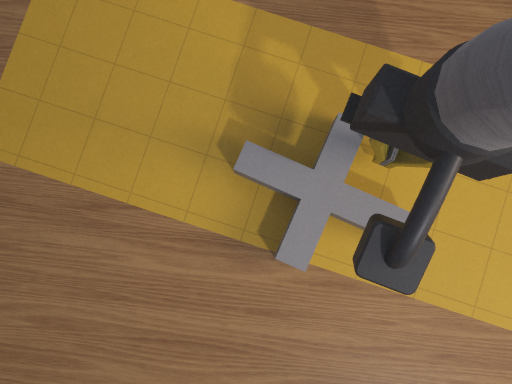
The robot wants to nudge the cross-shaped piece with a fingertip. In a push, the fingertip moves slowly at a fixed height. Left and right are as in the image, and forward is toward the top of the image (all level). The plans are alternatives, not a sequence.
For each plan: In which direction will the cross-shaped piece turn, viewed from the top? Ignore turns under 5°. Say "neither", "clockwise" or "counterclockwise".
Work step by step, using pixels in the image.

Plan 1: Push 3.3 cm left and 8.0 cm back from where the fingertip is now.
Center of mass: (320, 192)
Path: (384, 157) to (350, 243)
Looking along the push, its line passes 4.4 cm left of the center of mass.
Pushing on the left turns it clockwise.
Answer: clockwise

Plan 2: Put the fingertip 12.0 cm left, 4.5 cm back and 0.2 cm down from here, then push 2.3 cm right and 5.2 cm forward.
Center of mass: (320, 192)
Path: (255, 205) to (280, 149)
Looking along the push, its line passes 4.9 cm left of the center of mass.
Pushing on the left turns it clockwise.
Answer: clockwise

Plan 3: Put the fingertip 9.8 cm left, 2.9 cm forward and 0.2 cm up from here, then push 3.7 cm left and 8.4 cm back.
Center of mass: (320, 192)
Path: (279, 125) to (239, 214)
Looking along the push, its line passes 5.9 cm right of the center of mass.
Pushing on the right turns it counterclockwise.
Answer: counterclockwise

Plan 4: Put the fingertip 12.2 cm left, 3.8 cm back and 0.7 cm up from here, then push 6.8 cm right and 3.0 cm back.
Center of mass: (320, 192)
Path: (253, 196) to (328, 229)
Looking along the push, its line passes 2.9 cm right of the center of mass.
Pushing on the right turns it counterclockwise.
Answer: counterclockwise

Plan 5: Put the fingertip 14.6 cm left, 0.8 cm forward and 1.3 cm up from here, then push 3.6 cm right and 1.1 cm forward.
Center of mass: (320, 192)
Path: (227, 145) to (267, 134)
Looking along the push, its line passes 6.4 cm left of the center of mass.
Pushing on the left turns it clockwise.
Answer: clockwise
